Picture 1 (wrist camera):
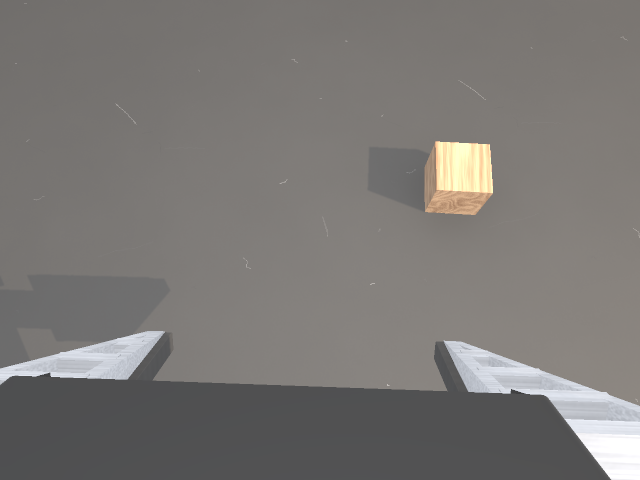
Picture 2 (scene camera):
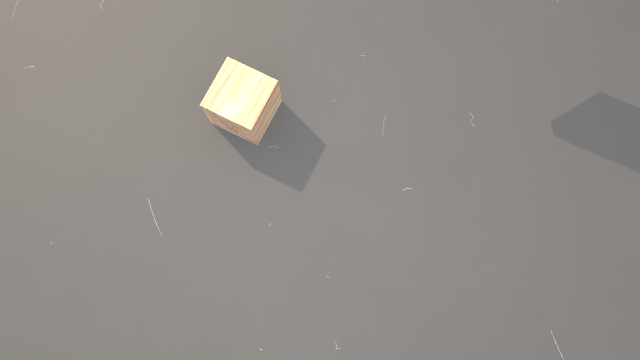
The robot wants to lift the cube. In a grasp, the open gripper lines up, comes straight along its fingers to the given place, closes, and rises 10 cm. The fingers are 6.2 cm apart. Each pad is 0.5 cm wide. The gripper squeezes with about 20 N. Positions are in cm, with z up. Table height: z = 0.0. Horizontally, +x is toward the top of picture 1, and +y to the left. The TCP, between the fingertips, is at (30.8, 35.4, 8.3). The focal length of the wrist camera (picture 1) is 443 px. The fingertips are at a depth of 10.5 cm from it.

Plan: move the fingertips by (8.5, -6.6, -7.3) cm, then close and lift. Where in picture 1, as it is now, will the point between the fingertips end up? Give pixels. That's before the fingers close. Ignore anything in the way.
(457, 173)

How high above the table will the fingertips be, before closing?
1.0 cm

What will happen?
It's held firmly, and lifts cleanly.
